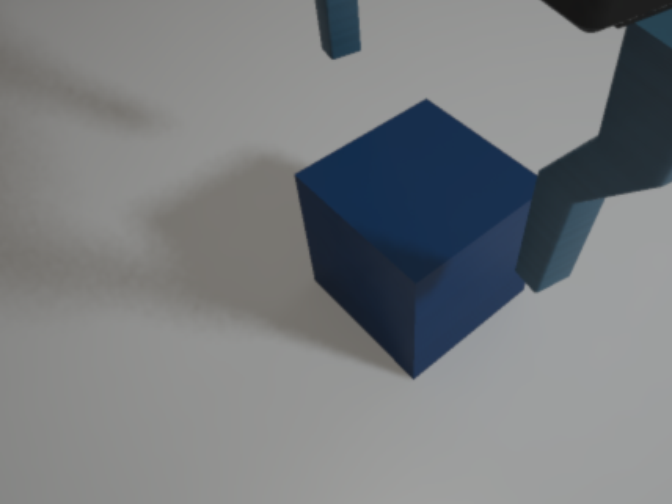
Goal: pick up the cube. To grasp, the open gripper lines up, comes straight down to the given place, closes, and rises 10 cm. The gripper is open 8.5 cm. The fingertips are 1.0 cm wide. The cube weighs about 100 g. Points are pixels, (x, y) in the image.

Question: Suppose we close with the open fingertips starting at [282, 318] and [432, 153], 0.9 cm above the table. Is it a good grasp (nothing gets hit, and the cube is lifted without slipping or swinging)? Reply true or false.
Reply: false
